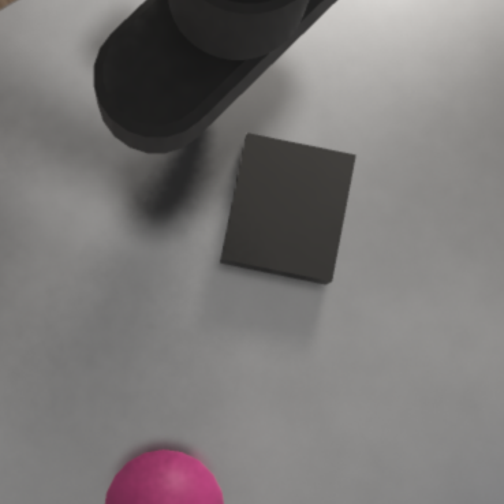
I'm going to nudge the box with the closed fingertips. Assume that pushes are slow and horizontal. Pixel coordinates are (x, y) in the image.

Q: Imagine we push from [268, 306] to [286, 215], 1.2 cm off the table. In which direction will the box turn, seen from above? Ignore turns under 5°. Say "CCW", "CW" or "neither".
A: neither
